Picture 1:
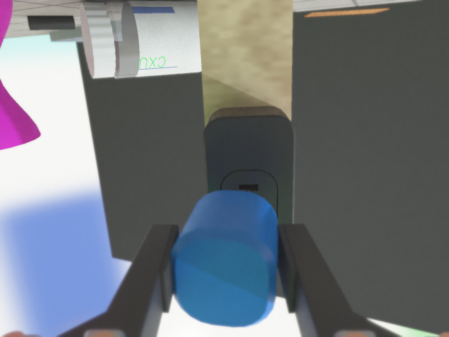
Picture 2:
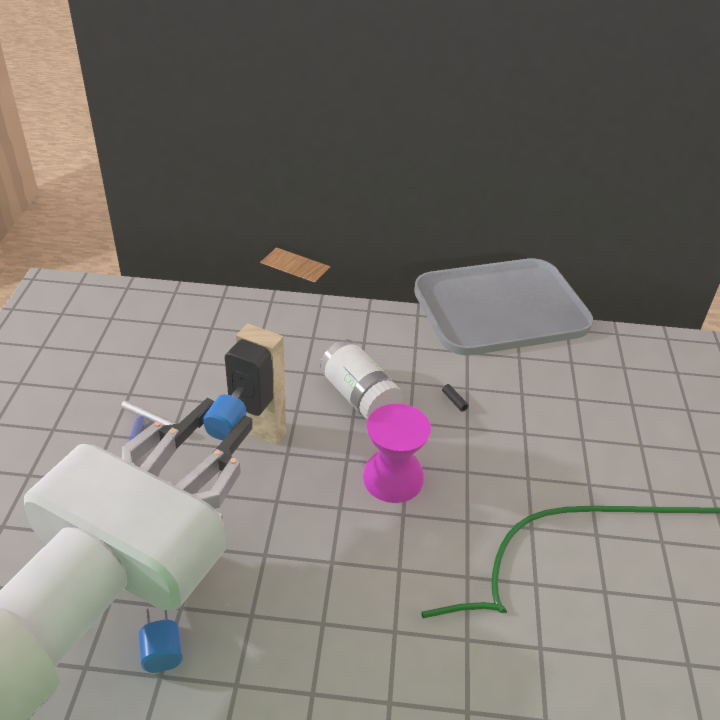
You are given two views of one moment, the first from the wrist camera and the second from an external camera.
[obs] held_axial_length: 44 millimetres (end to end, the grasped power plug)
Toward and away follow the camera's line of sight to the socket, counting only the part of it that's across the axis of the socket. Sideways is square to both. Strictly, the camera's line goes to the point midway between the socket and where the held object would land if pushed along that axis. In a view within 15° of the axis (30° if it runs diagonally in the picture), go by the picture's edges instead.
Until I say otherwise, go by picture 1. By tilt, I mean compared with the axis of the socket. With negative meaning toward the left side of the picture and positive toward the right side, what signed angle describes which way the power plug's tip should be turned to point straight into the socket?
-6°
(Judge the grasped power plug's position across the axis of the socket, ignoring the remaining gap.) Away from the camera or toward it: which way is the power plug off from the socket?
toward
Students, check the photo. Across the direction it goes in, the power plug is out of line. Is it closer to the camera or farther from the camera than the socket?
Closer
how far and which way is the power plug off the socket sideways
3.1 mm left
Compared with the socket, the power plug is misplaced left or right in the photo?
Left
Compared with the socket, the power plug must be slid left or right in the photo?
Right
